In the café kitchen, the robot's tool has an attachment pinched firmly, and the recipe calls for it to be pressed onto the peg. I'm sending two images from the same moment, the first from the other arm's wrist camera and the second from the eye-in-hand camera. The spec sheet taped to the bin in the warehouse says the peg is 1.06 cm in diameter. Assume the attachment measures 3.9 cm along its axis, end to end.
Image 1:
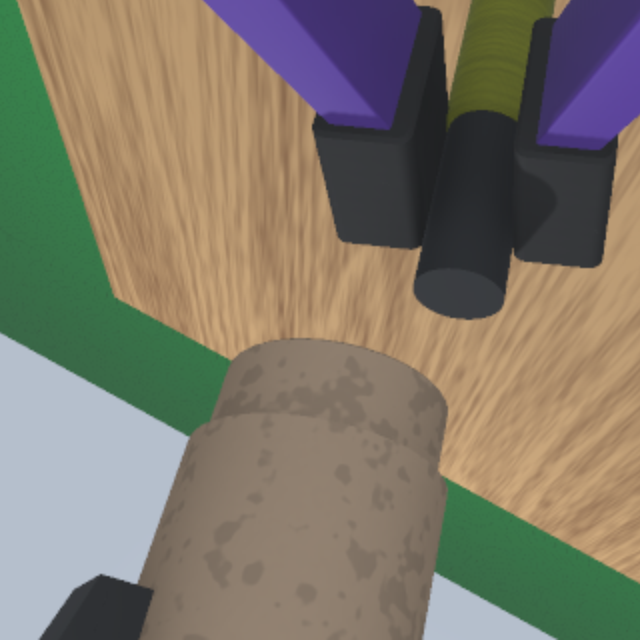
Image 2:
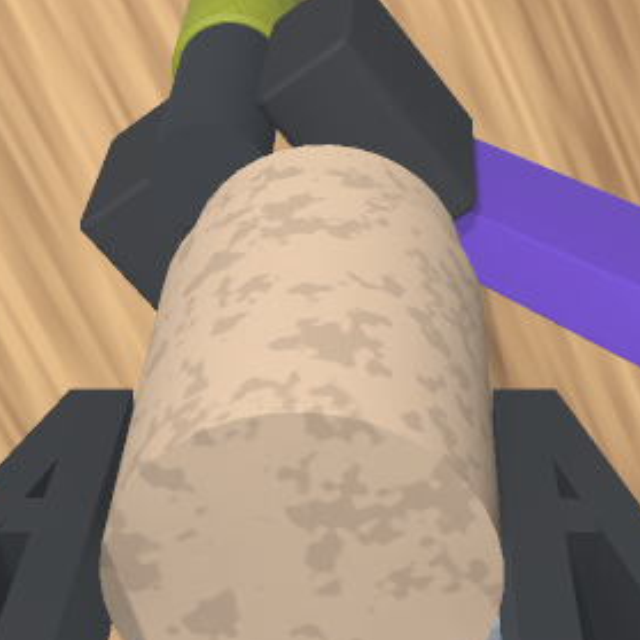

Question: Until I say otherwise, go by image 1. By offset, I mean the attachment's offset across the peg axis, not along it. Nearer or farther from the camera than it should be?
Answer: nearer
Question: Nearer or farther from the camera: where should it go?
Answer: farther
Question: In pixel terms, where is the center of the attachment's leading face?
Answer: x=339, y=393
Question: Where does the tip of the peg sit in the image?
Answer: x=458, y=294
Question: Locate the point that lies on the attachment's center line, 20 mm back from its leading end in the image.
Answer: x=284, y=606
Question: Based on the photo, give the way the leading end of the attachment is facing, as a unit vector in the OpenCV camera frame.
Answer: [0.11, -0.76, 0.64]
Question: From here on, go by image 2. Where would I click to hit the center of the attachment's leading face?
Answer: x=326, y=267
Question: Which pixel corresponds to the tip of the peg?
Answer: x=208, y=178
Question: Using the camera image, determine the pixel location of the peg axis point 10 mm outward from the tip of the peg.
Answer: x=197, y=231
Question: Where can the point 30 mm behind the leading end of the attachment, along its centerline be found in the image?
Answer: x=308, y=492
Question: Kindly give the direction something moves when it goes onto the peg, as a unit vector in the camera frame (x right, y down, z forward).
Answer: [0.00, -0.50, 0.87]
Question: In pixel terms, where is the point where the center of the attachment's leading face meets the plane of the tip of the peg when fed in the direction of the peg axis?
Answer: x=333, y=175
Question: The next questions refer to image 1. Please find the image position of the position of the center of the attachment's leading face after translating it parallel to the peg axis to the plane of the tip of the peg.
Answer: x=375, y=254
